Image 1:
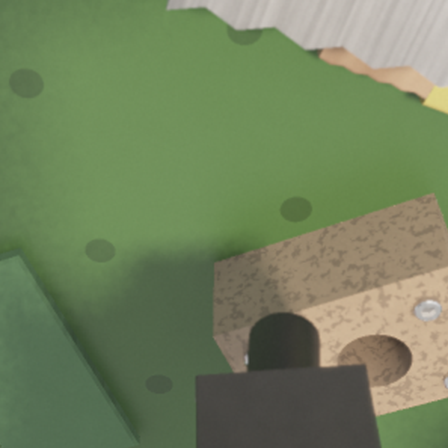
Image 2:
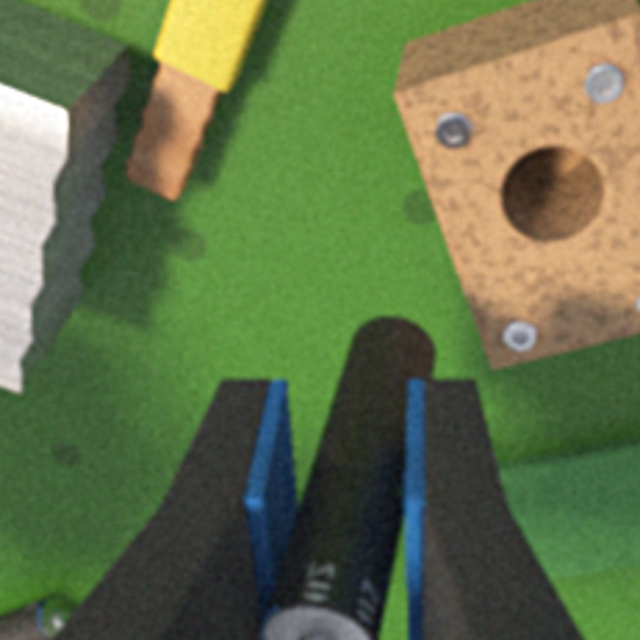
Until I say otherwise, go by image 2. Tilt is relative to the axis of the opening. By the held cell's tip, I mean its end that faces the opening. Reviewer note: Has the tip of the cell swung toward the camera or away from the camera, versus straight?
The tip has swung 3° toward the camera.
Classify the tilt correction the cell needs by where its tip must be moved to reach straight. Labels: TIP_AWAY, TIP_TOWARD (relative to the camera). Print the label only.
TIP_AWAY
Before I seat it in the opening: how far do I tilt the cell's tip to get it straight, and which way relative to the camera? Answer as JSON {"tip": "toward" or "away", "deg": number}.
{"tip": "away", "deg": 3}
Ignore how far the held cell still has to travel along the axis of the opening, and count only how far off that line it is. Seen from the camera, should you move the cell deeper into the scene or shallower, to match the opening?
Shallower
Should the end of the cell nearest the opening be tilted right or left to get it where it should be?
left
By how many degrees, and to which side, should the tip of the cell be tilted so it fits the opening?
4° to the left
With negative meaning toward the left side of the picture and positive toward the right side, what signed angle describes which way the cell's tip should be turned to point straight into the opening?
-4°
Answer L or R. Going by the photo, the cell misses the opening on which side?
L
